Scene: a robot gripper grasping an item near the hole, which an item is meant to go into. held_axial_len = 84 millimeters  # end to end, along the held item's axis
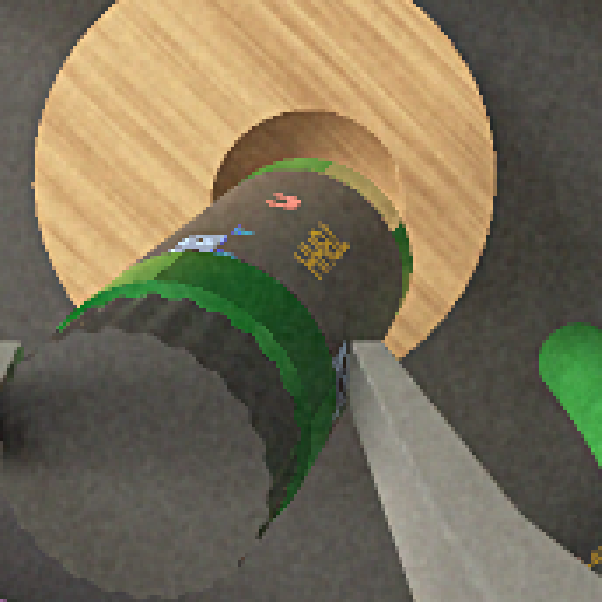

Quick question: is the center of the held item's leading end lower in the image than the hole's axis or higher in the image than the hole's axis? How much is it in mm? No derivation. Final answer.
2.3 mm lower
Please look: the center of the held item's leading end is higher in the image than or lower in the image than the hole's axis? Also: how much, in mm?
2.3 mm lower
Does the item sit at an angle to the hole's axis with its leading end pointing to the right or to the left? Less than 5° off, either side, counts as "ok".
Right
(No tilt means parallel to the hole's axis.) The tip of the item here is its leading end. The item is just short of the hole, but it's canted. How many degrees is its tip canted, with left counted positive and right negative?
-15.6°
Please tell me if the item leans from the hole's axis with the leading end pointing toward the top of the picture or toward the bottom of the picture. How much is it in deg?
1.1° up
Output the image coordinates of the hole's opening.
(308, 205)
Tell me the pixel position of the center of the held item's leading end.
(313, 255)
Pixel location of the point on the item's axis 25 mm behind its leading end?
(273, 301)
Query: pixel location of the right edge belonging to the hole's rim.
(405, 206)
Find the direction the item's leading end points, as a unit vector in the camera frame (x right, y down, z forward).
[0.32, -0.19, 0.93]
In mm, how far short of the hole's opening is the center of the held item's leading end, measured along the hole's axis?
Unclear when looking along the axis: about 10 to 35 mm. A look from the side would help.
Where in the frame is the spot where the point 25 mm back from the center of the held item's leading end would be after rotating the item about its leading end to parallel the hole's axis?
(319, 300)
